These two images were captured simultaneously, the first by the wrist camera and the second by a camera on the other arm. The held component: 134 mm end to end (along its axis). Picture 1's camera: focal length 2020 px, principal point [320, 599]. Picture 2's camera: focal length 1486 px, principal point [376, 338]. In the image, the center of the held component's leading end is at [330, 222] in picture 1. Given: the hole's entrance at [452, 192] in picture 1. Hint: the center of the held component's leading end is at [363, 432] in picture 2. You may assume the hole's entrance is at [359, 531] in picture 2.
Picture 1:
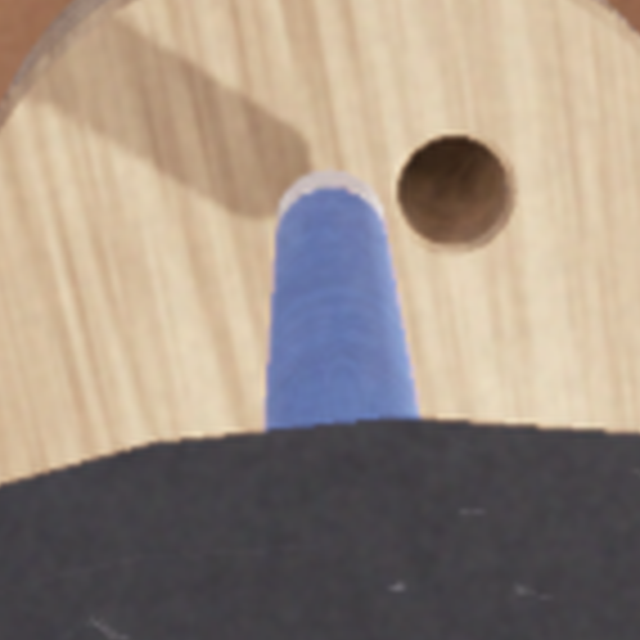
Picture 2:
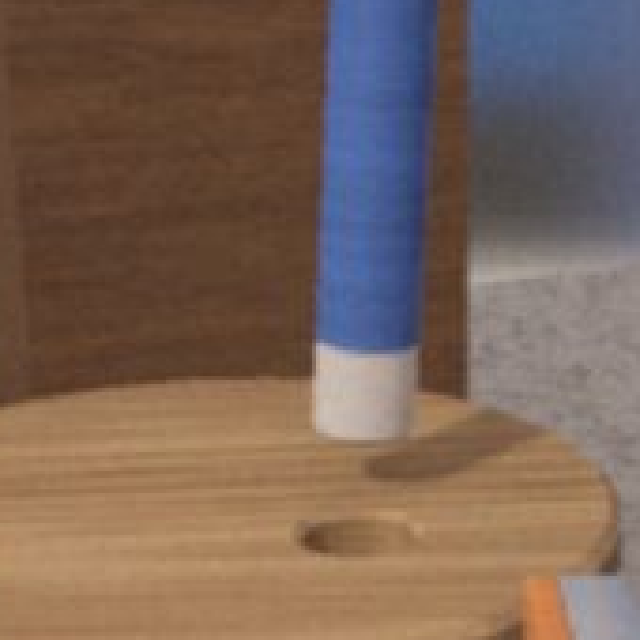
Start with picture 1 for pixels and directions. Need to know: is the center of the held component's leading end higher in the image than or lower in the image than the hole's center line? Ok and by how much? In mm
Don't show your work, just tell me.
1.8 mm lower
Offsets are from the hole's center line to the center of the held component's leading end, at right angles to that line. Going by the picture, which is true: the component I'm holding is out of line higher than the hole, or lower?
lower
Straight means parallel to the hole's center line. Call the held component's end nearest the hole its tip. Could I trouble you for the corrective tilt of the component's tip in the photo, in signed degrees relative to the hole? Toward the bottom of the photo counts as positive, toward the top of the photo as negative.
-4°
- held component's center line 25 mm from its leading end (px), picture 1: [332, 264]
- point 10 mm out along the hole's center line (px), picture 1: [459, 211]
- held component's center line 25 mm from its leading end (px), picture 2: [372, 257]
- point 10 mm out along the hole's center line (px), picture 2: [357, 459]
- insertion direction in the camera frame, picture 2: [0.02, 0.97, 0.25]
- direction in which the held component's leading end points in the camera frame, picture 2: [-0.05, 0.97, 0.24]
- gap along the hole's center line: 8.2 mm
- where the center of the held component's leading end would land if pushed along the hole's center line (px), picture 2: [364, 486]
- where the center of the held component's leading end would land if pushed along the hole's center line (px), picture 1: [328, 206]
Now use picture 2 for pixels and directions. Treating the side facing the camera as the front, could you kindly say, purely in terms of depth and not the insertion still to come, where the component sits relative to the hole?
Behind it
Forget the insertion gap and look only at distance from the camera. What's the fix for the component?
Move it toward the camera.
